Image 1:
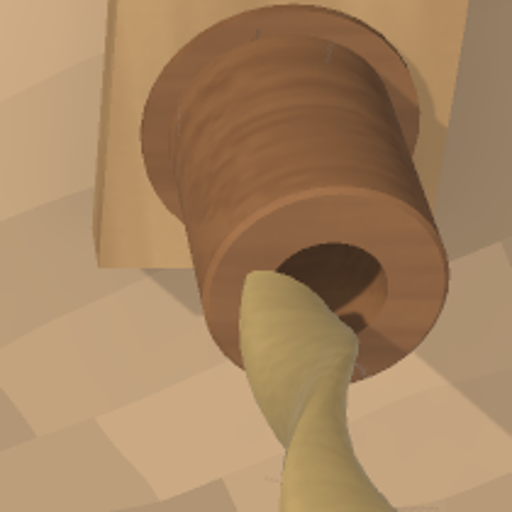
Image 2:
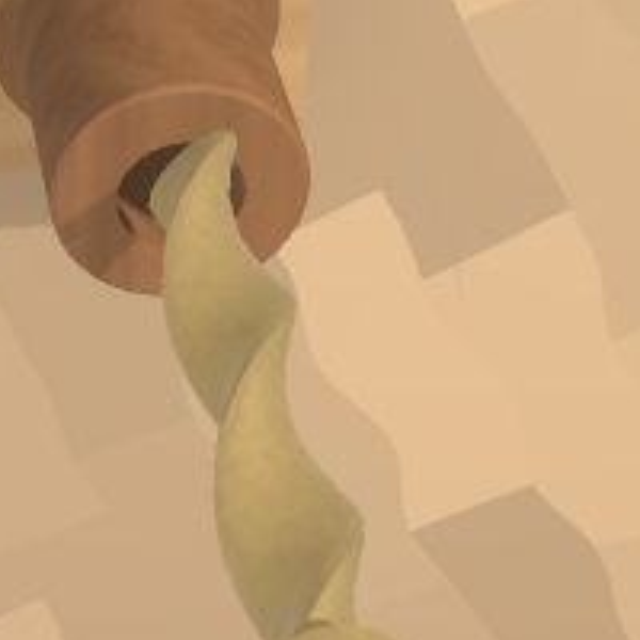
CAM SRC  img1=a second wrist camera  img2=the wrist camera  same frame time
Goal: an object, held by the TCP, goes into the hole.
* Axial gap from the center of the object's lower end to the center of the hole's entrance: 1.6 mm
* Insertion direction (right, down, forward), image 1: [0.00, -0.59, 0.81]
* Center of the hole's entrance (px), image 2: x=180, y=196
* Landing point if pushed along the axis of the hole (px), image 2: x=188, y=159
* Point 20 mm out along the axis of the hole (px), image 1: x=378, y=474
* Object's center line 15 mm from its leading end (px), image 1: x=322, y=438
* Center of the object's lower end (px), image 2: x=192, y=173
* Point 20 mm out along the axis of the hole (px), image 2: x=234, y=389
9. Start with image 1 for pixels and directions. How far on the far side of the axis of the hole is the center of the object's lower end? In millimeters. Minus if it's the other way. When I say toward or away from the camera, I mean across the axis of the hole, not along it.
-1.3
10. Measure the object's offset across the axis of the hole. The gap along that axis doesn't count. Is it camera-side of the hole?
Yes.
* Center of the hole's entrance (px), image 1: x=326, y=293
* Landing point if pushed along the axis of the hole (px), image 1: x=285, y=289
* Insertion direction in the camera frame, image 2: [0.00, -0.59, 0.81]
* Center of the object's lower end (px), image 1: x=288, y=302
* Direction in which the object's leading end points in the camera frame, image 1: [0.01, -0.60, 0.80]
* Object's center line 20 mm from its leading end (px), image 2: x=245, y=365
